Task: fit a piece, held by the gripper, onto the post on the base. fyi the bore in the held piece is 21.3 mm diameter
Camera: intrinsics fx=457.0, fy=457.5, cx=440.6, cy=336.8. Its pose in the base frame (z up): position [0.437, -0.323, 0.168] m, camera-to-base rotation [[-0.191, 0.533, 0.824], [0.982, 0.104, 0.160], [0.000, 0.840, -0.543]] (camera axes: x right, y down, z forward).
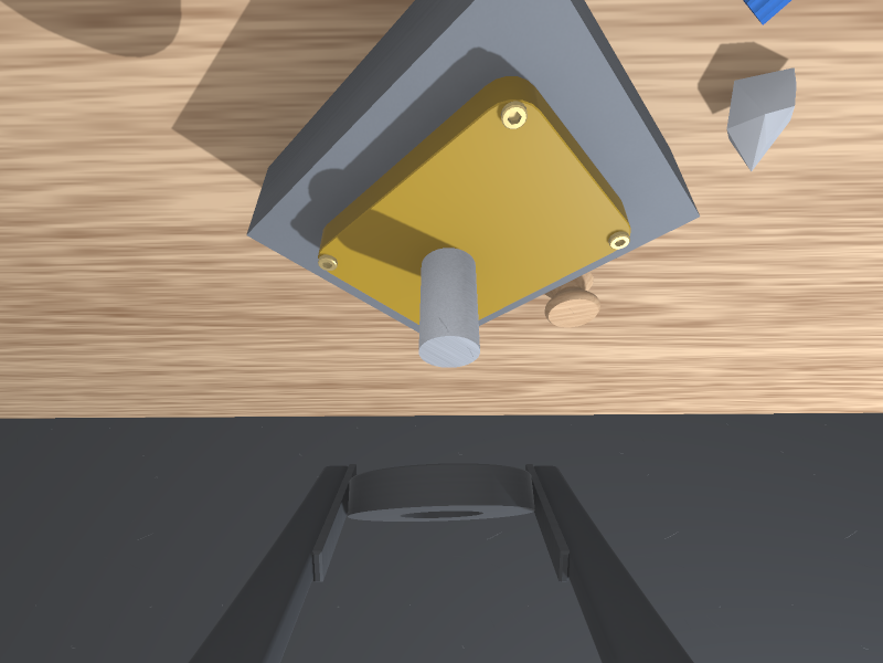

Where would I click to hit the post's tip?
[449, 352]
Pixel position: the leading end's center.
[440, 479]
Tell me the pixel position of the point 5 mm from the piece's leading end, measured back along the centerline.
[441, 499]
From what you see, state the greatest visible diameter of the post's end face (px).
61 px
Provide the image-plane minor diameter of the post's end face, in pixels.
31 px
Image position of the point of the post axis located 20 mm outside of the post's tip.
[450, 408]
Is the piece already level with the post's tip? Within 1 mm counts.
no
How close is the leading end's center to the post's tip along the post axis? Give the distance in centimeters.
4.4 cm
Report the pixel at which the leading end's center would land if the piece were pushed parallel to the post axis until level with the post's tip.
[440, 337]
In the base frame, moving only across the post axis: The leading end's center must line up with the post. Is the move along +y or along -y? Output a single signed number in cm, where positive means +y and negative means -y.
+0.5
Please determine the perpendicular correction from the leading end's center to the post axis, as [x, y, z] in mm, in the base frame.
[8.6, 4.6, 0.0]
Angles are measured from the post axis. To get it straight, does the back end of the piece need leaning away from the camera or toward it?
Toward the camera
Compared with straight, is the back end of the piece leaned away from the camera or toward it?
Away from the camera
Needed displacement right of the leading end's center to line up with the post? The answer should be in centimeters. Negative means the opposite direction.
+0.3
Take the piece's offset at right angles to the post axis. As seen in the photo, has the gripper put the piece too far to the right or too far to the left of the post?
It has put it too far to the left.
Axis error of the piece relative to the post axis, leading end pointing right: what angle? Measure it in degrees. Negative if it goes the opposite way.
-2
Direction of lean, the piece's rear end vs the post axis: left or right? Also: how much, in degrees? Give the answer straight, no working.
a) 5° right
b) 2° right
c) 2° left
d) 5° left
b
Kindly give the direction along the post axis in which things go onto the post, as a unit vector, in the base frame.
[0.00, 0.00, -1.00]
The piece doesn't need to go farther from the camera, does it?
Yes, it does.
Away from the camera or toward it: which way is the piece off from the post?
toward
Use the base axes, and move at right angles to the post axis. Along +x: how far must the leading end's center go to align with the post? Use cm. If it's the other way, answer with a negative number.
+0.9
